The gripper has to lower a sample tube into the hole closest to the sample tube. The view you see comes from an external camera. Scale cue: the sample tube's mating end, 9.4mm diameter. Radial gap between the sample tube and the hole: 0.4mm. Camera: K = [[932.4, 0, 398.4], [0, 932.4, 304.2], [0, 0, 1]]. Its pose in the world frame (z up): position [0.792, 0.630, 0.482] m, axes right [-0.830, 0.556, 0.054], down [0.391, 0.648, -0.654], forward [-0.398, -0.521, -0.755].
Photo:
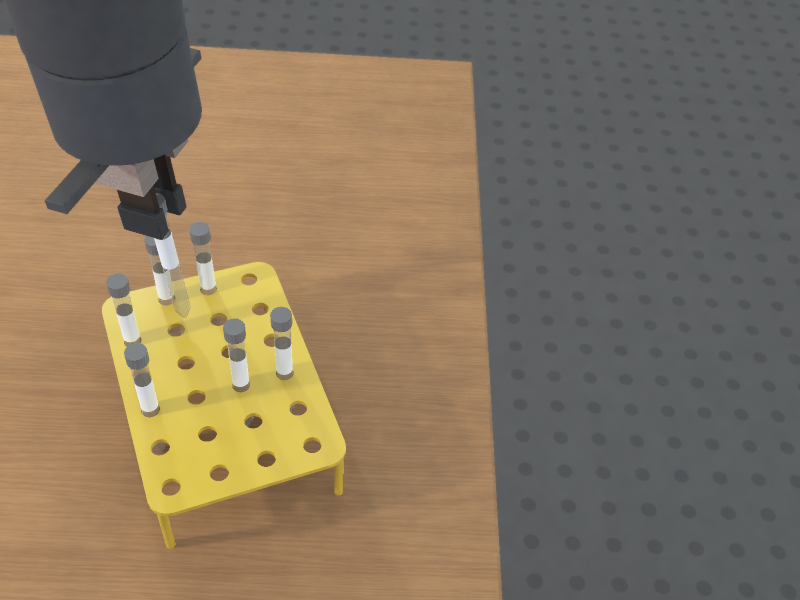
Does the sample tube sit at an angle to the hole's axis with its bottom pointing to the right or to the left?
Right
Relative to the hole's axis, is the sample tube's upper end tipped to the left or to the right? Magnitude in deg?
Left, 3°
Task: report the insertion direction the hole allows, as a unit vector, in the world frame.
[0.00, 0.00, -1.00]
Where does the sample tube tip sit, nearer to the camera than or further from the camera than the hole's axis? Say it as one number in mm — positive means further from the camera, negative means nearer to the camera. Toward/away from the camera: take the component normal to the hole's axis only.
1
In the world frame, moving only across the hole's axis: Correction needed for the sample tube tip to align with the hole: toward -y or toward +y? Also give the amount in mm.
-y, 1 mm
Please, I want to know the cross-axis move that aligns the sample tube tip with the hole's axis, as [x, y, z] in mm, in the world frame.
[6.5, -1.0, 0.0]
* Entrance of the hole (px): (176, 330)
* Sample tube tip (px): (185, 316)
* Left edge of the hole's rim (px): (167, 331)
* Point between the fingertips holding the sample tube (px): (155, 217)
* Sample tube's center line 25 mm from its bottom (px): (177, 289)
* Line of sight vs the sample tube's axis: 41°
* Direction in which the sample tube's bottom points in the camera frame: [0.00, 0.64, 0.76]
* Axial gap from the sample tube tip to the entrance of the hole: 9 mm
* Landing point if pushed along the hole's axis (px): (186, 326)
